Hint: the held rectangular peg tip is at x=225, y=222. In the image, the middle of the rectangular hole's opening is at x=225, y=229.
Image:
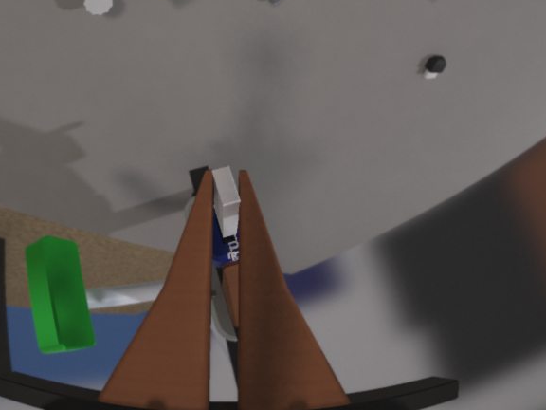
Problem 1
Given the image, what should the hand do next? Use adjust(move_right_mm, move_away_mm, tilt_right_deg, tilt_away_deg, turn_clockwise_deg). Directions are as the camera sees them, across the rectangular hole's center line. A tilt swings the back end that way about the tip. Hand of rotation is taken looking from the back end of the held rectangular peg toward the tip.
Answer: adjust(0.0, 0.1, 0, 0, 0)

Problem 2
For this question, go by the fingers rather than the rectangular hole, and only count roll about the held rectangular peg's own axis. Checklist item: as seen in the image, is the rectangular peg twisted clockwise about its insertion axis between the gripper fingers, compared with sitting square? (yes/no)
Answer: No

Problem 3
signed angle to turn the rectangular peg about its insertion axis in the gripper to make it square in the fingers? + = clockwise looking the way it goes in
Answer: +16.9°

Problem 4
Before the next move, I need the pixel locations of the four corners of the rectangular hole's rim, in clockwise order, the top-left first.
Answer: x=215, y=218, x=227, y=214, x=235, y=240, x=223, y=244

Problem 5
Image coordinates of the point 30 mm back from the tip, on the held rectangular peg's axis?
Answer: x=225, y=191

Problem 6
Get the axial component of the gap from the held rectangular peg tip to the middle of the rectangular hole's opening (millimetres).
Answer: 10.1 mm

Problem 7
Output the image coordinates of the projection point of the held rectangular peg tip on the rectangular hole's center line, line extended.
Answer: x=225, y=221

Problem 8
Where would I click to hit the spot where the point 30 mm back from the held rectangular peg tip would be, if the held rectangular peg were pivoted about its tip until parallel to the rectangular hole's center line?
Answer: x=225, y=191

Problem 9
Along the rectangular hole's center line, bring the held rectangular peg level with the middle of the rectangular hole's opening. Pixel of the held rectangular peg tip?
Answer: x=225, y=229
